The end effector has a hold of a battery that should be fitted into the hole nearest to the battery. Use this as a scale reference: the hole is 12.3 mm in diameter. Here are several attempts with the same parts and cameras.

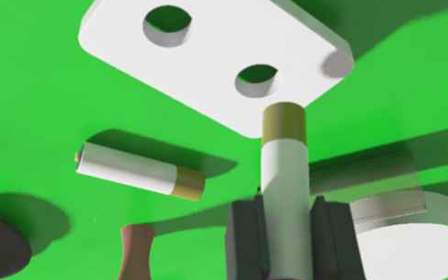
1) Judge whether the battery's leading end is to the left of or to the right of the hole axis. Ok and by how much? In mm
right, 5 mm
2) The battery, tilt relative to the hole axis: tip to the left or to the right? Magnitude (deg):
right, 6°
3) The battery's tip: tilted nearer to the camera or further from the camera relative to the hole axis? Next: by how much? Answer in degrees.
nearer, 5°

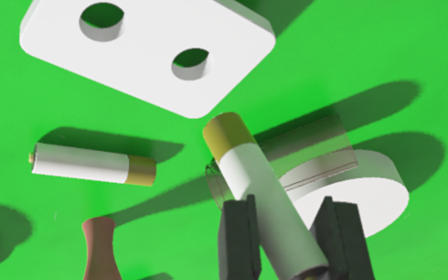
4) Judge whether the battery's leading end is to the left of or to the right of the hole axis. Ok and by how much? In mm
right, 4 mm
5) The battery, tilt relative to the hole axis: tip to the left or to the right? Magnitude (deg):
left, 12°

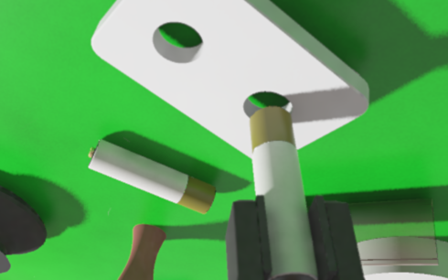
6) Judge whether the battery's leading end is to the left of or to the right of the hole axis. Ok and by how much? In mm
right, 1 mm
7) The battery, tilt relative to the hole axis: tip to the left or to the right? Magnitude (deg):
left, 12°

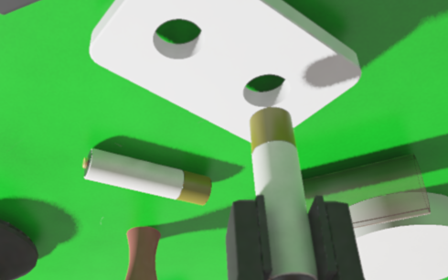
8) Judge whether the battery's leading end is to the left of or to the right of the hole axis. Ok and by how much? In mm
0 mm
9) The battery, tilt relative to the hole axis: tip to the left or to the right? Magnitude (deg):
0°
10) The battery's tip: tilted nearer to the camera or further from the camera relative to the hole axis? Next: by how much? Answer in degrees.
0°

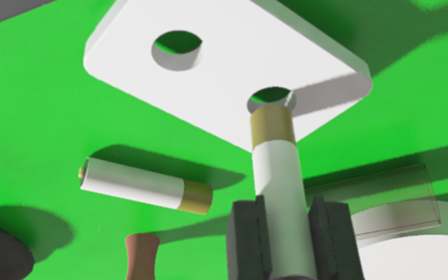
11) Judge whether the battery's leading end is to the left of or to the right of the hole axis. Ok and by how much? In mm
left, 1 mm
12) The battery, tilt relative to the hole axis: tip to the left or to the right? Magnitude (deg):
0°
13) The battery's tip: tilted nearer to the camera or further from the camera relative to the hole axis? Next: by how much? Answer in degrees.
0°
